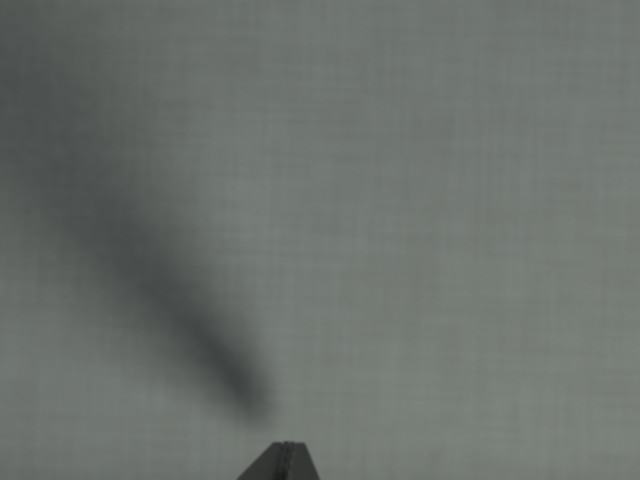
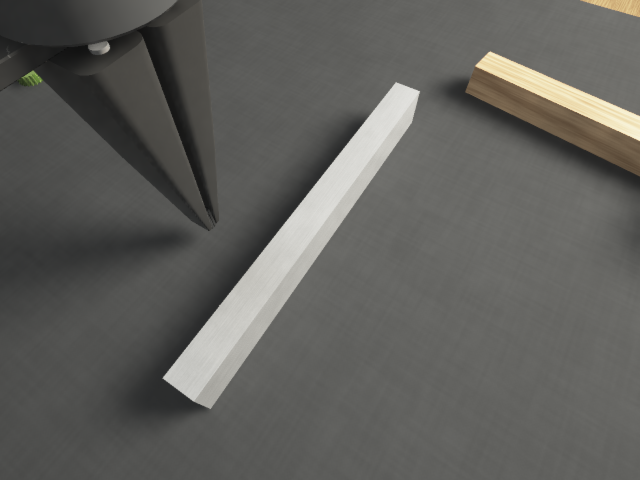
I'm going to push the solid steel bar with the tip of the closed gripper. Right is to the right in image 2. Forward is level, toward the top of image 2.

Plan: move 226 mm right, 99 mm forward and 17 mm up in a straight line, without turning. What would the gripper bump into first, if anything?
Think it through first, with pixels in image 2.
Path of the gripper's tip: (206, 222) to (561, 80)
Height above the table: 12 mm to 29 mm
After 67 mm, a finger hits the solid steel bar at (319, 179).
Answer: The solid steel bar
